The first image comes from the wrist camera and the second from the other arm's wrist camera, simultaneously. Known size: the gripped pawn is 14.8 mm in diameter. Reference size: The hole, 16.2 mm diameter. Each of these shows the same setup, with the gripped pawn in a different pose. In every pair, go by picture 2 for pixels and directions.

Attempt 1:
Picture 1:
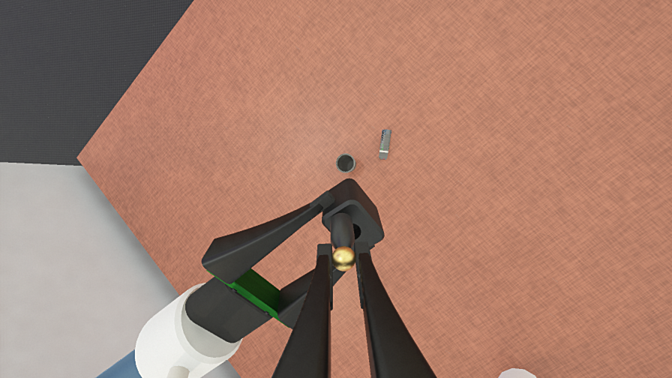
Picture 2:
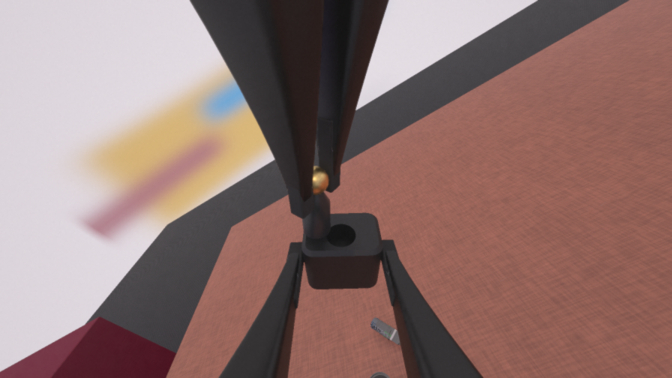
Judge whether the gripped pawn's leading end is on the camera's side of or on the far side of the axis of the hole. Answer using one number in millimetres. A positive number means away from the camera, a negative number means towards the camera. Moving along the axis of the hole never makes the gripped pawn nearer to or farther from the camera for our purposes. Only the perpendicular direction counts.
3.0
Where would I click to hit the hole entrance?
(341, 234)
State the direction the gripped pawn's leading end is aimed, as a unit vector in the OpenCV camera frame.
[-0.01, 0.77, 0.64]

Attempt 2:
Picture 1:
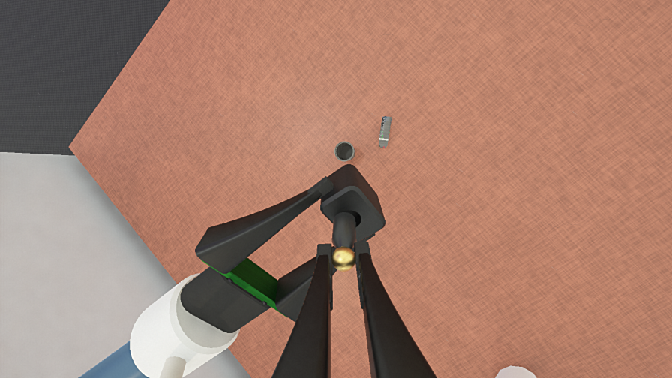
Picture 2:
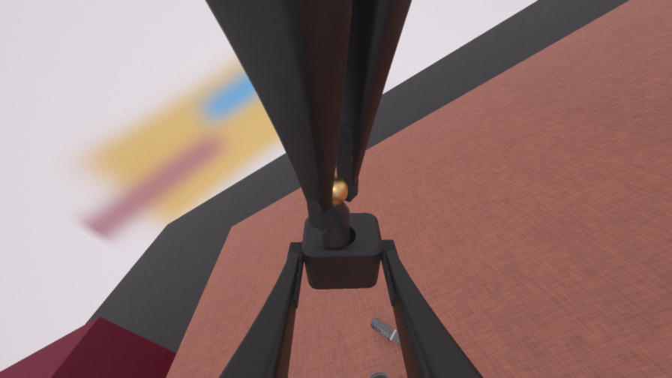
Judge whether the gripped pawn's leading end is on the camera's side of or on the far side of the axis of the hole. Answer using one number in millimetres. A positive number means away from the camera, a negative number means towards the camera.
-2.2
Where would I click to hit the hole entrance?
(341, 234)
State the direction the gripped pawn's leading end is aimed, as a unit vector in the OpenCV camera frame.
[0.04, 0.74, 0.67]

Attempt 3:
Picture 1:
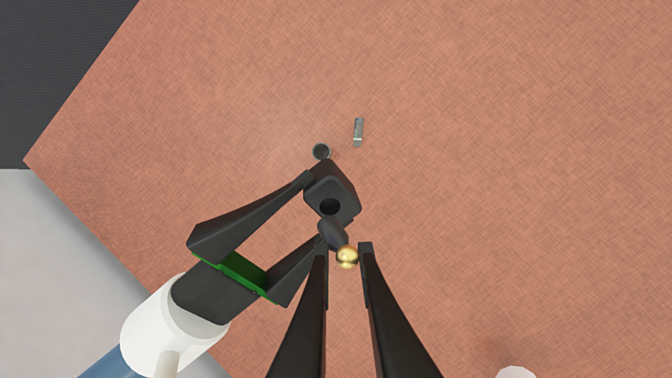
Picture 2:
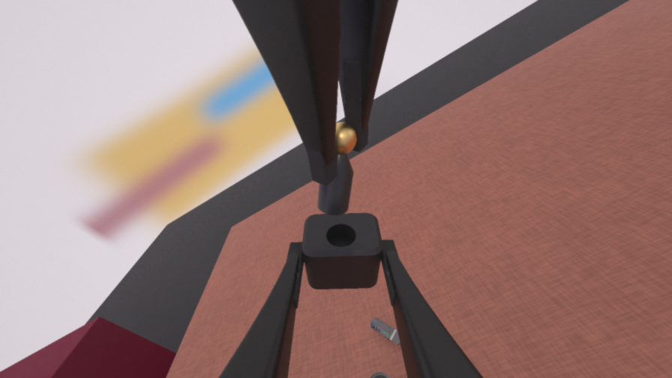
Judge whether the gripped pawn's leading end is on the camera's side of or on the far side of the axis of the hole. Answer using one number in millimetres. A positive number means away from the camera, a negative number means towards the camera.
-2.3
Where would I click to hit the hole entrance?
(341, 234)
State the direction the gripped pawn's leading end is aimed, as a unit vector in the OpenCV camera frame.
[-0.10, 0.90, 0.43]

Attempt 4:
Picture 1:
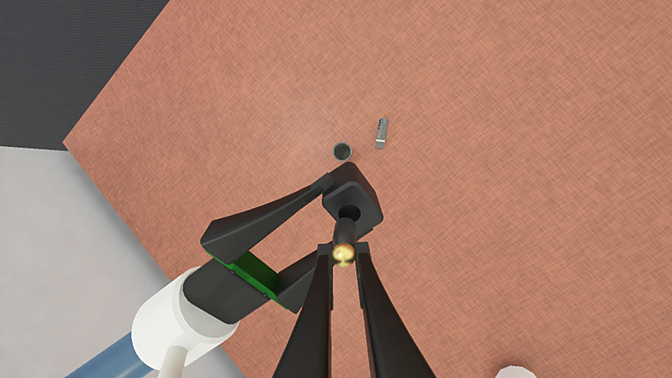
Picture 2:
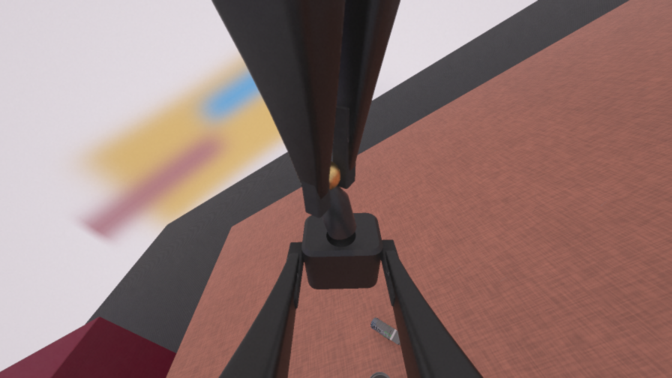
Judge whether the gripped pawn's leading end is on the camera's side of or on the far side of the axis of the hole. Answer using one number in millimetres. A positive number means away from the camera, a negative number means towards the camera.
-4.6
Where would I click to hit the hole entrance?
(341, 234)
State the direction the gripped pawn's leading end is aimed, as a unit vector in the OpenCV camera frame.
[0.24, 0.78, 0.58]

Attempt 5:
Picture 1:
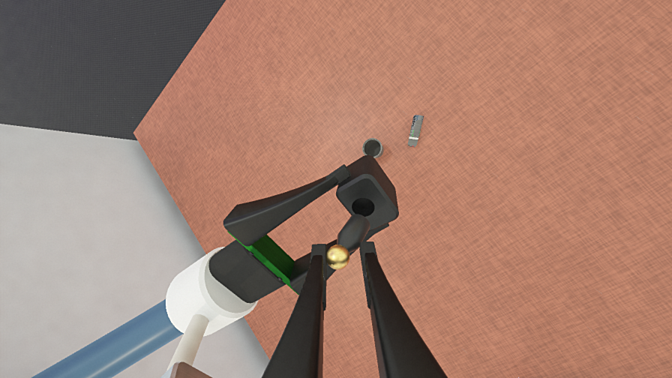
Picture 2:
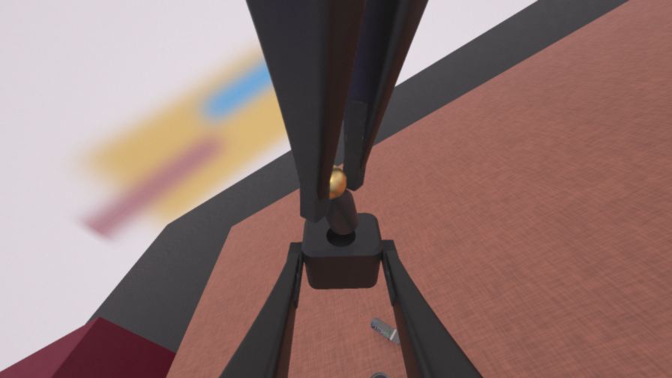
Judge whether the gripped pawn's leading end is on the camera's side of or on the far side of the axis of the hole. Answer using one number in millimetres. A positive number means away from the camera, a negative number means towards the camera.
-3.0
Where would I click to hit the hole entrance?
(341, 234)
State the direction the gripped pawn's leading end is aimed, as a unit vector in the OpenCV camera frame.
[0.20, 0.57, 0.80]

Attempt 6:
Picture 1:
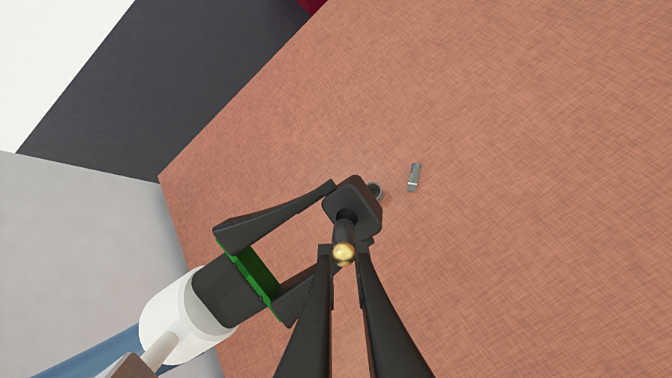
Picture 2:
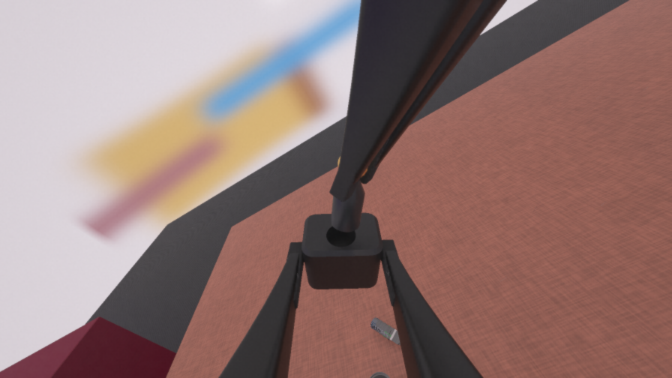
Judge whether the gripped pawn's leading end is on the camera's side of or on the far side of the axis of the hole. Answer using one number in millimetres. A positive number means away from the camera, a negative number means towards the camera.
-1.5
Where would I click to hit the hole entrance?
(341, 234)
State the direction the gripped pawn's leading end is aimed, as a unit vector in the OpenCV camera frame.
[-0.08, 0.85, 0.52]
